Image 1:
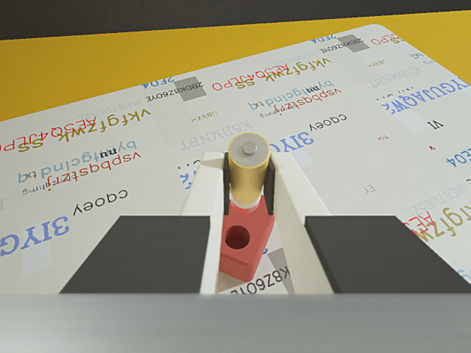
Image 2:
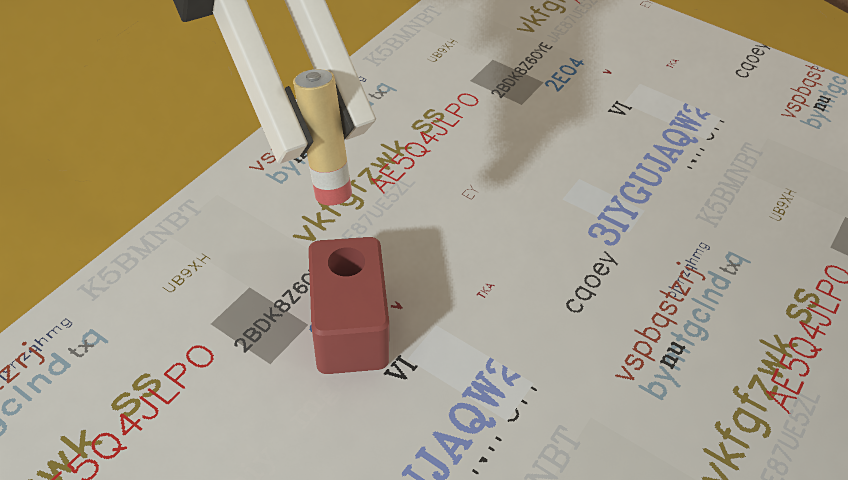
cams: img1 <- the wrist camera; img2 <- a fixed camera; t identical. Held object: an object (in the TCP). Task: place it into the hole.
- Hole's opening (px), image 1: (237, 237)
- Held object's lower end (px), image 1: (245, 199)
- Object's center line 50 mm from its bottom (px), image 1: (249, 149)
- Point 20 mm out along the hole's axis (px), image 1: (237, 221)
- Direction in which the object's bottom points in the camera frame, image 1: [0.00, 0.41, 0.91]
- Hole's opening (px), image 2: (346, 261)
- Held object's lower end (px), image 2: (333, 194)
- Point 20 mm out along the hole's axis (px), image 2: (344, 230)
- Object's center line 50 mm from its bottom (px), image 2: (313, 78)
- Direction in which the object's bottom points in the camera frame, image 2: [0.07, 0.77, 0.63]
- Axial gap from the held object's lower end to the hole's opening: 43 mm
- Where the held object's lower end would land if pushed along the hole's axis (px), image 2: (338, 264)
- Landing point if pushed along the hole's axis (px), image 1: (243, 237)
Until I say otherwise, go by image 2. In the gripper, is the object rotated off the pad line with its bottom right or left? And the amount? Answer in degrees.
0 deg
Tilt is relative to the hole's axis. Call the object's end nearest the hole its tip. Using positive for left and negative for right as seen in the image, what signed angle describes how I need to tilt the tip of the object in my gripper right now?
5°
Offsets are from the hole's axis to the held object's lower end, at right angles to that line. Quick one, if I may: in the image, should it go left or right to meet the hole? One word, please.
right
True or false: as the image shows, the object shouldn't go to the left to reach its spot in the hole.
True
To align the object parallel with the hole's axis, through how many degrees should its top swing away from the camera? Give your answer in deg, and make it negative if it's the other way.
-11
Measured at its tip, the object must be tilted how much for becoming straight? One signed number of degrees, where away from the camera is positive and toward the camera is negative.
+11°
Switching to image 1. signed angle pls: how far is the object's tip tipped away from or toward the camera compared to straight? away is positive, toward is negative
+12°
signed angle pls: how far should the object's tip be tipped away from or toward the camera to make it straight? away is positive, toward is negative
-12°
